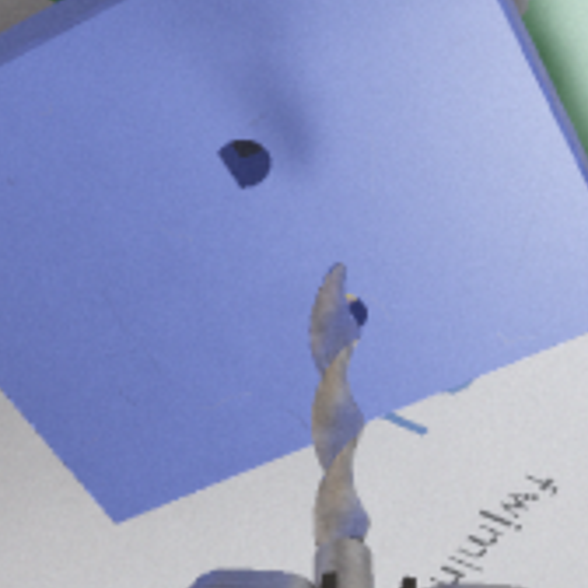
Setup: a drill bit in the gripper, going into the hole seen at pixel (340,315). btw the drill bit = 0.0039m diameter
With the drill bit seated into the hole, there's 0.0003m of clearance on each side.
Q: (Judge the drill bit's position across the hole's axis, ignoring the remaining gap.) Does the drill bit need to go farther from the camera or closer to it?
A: Farther from the camera, by 10 mm.

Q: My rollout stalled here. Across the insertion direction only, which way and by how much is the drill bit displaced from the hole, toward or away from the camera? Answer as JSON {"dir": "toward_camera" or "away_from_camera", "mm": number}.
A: {"dir": "toward_camera", "mm": 10}
